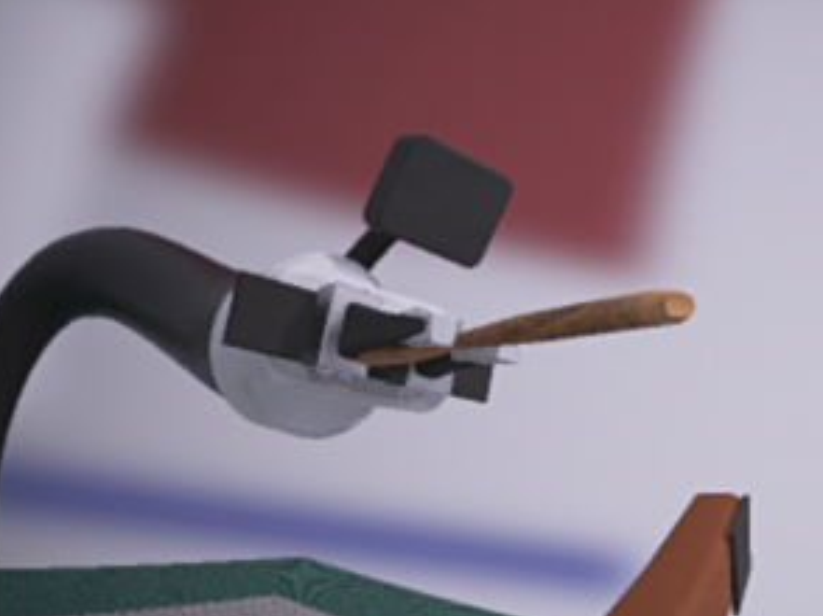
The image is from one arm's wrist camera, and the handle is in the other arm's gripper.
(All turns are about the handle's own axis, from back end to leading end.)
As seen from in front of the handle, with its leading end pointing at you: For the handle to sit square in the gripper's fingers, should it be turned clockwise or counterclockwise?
clockwise

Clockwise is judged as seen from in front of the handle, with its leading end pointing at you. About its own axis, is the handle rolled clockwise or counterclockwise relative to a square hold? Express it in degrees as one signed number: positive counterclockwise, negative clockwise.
+18
